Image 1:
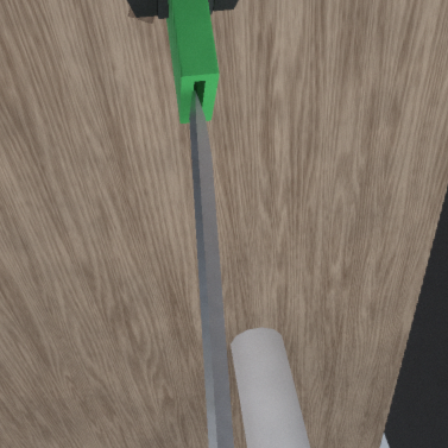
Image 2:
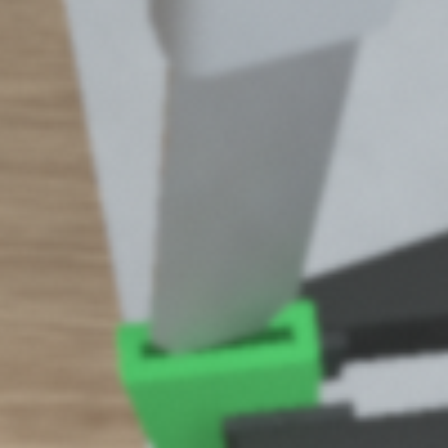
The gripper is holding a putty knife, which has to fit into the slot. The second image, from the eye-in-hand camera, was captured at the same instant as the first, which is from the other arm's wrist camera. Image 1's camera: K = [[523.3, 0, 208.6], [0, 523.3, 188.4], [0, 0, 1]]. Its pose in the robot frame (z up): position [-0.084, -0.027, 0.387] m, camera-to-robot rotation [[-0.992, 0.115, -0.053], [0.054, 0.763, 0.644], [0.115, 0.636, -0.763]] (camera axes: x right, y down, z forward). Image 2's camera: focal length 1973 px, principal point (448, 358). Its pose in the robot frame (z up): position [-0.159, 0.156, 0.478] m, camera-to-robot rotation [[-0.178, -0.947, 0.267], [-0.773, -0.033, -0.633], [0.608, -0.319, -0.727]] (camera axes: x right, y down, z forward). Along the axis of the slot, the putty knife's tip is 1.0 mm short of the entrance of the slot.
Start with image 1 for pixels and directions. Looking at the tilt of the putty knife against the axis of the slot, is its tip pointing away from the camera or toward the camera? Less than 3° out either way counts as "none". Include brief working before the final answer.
If it were straight, the putty knife would be seen about 67° from end-on
It's seen about 59° from end-on
Its rear end leans 67 - 59 = 8° toward the camera, so its tip points away from the camera
Final answer: away

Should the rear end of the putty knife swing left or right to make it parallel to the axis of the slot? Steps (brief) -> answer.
Tip at (199, 104)
50 mm back along its center line: (216, 356)
If it were straight, that would be at (234, 354)
The difference has a component of 18.0 px left
At about 5.62 px/mm, that's 18.0 / 5.62 = 3.2 mm
Its rear end leans asin(3.2 / 50) = 4° that way, so its tip points right
Final answer: right

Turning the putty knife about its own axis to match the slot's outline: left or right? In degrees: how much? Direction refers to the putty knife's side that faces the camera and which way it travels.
13° right
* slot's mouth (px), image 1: (197, 101)
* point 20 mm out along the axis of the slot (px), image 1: (211, 193)
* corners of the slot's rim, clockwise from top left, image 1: (194, 81), (205, 80), (200, 117), (191, 118)
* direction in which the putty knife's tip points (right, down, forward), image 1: [-0.07, -0.92, 0.38]
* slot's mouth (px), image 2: (217, 342)
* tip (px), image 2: (219, 340)
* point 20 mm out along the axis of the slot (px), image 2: (205, 291)
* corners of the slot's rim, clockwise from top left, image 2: (138, 342), (293, 324), (295, 341), (140, 360)
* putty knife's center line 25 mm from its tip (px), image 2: (233, 255)
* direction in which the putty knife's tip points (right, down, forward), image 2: [-0.16, 0.35, 0.92]
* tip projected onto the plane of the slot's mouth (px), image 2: (220, 342)
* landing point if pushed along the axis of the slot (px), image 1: (198, 100)

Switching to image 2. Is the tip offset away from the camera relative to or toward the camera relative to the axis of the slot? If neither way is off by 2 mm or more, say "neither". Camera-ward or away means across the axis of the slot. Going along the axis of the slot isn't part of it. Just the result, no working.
neither
